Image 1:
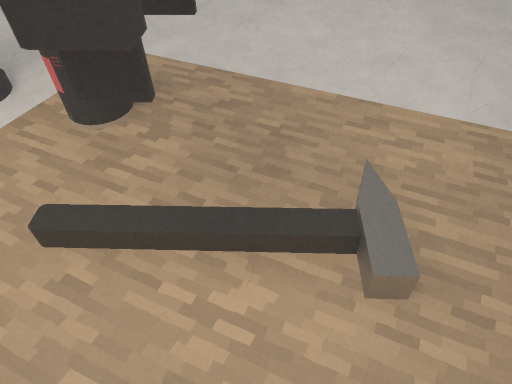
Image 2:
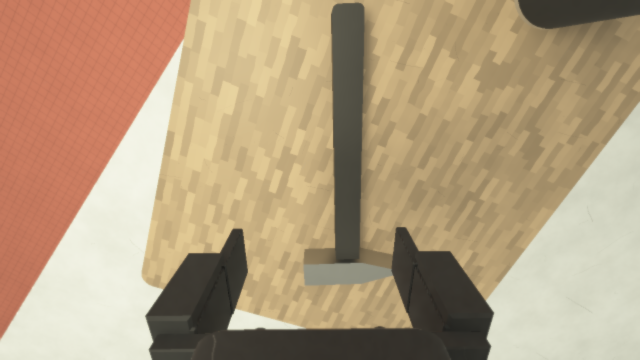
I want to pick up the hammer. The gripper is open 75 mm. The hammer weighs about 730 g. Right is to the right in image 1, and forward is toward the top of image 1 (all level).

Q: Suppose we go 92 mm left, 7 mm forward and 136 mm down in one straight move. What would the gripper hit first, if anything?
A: Nothing
